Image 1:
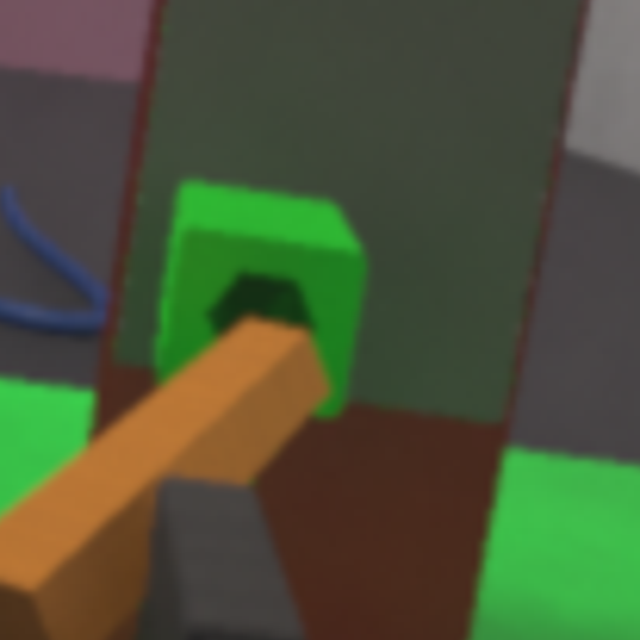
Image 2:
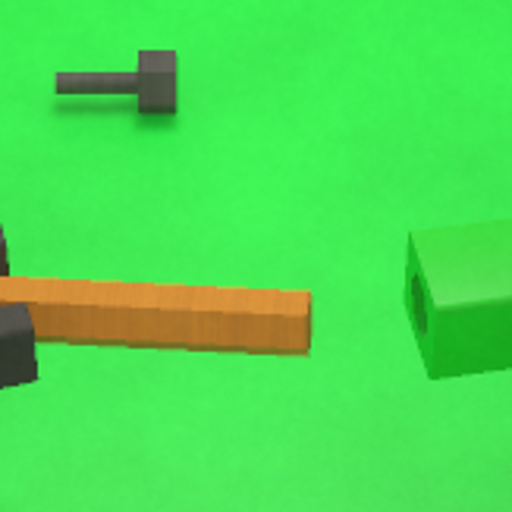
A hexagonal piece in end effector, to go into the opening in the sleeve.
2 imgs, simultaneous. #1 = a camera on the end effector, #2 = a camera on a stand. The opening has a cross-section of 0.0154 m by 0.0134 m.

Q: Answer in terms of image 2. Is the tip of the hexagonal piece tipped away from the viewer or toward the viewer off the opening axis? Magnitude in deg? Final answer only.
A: 15 degrees toward
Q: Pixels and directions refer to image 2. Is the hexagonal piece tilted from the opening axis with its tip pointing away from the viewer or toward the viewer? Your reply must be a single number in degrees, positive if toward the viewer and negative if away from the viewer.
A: +15
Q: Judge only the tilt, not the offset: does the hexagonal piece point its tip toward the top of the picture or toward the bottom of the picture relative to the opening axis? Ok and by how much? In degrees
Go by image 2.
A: 11 degrees down
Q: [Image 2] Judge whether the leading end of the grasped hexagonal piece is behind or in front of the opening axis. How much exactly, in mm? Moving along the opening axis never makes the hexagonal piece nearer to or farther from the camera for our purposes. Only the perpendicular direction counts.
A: 1 mm behind
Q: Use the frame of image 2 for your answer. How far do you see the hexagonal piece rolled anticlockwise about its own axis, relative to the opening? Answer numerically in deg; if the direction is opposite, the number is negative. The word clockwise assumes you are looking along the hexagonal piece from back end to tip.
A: +1
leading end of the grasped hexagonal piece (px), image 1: (269, 376)
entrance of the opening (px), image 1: (261, 322)
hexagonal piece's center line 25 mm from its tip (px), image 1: (208, 434)
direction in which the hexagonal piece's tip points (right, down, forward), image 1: [0.43, -0.14, 0.89]
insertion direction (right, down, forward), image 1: [0.12, -0.14, 0.98]
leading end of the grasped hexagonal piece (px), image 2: (309, 324)
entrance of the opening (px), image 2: (419, 305)
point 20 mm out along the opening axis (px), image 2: (330, 318)
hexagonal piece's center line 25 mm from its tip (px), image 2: (196, 318)
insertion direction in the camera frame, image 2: [0.98, -0.14, 0.14]
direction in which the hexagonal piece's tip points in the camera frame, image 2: [0.99, 0.06, -0.11]
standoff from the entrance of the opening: 25 mm
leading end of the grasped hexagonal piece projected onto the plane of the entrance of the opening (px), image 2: (419, 309)
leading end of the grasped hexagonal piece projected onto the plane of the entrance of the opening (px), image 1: (260, 329)
